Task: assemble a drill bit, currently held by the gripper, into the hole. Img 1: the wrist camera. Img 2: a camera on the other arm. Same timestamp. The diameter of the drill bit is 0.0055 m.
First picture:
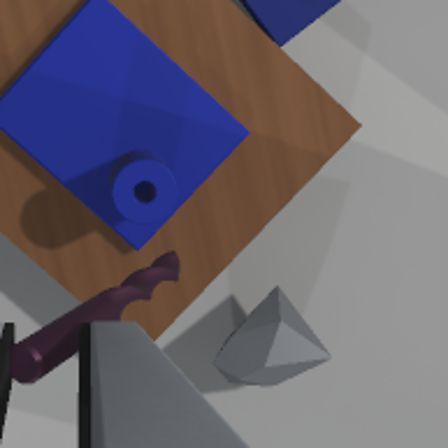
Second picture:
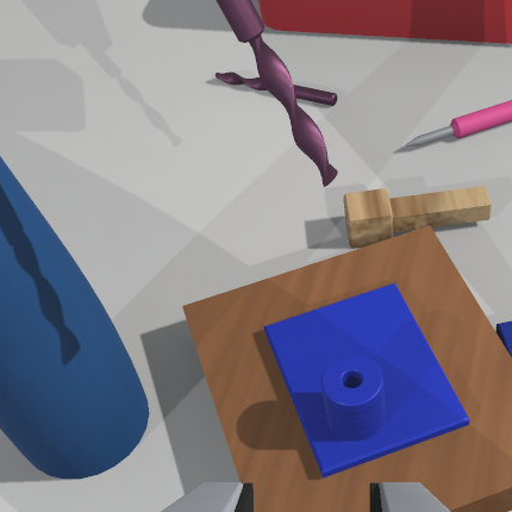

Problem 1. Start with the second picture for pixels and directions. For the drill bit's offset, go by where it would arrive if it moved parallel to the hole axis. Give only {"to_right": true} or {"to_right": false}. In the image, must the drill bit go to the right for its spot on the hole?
{"to_right": false}
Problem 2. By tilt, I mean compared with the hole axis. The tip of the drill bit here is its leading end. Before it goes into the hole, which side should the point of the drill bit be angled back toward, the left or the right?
It should be angled back toward the left.
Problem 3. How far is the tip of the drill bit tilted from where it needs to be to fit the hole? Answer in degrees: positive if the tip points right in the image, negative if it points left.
+20°
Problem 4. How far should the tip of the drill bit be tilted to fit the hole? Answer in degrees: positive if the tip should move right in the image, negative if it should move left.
-20°
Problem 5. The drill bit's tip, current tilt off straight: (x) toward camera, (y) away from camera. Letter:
x
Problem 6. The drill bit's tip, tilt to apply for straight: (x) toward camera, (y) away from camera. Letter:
y
